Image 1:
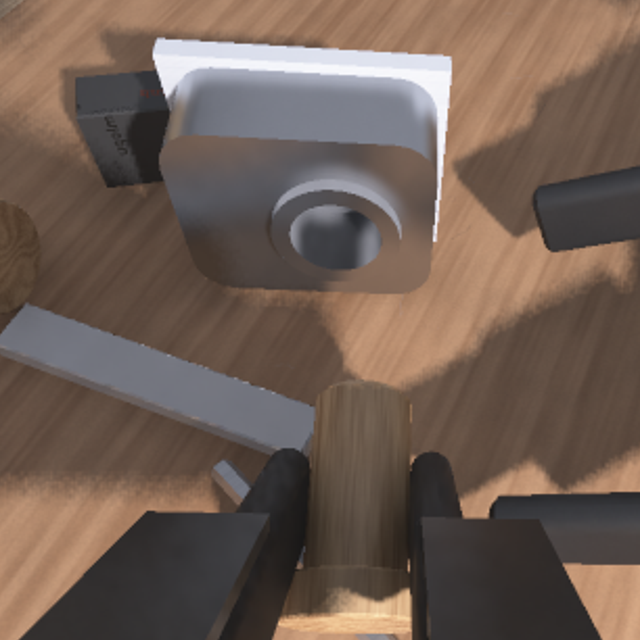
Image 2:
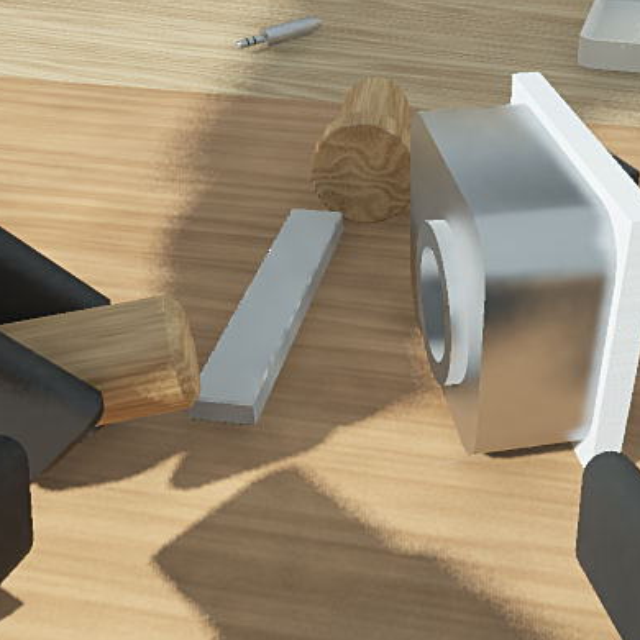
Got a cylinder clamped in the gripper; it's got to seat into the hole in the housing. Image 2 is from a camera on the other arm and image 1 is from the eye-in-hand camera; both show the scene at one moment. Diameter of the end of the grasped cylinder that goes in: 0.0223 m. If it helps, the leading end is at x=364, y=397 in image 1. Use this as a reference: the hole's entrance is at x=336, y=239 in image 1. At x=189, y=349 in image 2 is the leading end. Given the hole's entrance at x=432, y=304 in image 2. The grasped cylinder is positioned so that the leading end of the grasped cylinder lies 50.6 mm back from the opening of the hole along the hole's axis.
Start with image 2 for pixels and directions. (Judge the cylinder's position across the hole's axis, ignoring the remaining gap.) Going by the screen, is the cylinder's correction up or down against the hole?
The correction is up on the screen.
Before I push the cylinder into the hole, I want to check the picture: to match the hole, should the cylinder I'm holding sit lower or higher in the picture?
higher
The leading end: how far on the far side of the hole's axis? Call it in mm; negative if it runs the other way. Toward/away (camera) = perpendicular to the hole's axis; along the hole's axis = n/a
-9.5
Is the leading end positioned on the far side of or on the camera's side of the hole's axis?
Camera's side
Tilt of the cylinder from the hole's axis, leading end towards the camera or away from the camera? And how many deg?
Towards, 3°
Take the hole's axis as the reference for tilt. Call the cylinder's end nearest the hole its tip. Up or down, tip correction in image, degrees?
Down 4°
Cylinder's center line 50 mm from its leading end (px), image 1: x=353, y=614
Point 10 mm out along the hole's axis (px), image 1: x=333, y=268
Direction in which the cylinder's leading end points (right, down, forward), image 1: [0.01, -0.93, 0.37]
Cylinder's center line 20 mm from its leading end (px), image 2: x=85, y=369
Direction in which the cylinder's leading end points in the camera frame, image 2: [0.98, -0.20, 0.08]
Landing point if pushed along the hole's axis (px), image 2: x=443, y=321
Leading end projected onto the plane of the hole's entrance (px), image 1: x=373, y=235
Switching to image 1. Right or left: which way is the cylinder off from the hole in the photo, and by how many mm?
Right, 9.8 mm
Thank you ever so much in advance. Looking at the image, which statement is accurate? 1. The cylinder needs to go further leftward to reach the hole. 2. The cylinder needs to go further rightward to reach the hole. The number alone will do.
1
